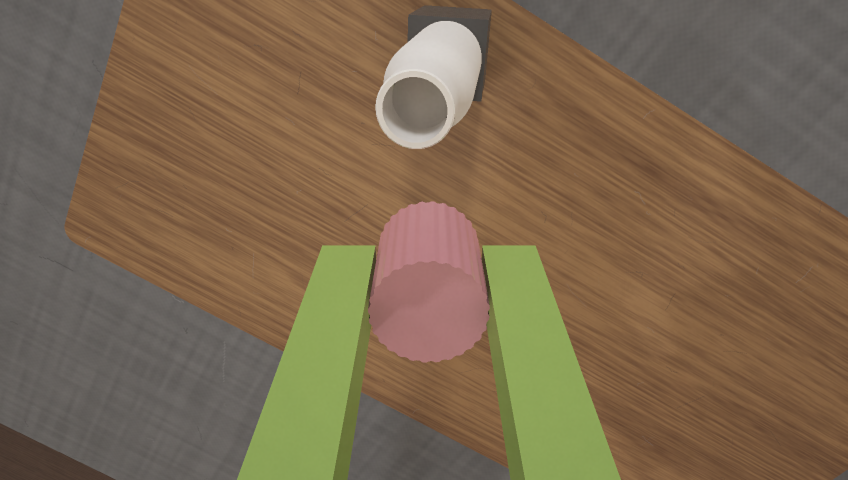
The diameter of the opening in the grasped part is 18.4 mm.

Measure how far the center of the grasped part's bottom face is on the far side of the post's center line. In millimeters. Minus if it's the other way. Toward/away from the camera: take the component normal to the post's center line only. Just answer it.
24.8
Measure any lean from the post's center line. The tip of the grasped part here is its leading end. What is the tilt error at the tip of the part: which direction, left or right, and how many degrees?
Left, 7°
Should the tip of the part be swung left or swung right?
It should be swung right.
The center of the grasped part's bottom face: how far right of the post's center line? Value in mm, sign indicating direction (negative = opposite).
13.5
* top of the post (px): (414, 110)
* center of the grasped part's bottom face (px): (428, 247)
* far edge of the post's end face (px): (401, 146)
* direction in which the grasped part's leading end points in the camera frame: [0.00, -0.46, 0.89]
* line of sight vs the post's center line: 16 degrees
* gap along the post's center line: 9.3 mm
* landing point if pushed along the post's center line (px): (433, 229)
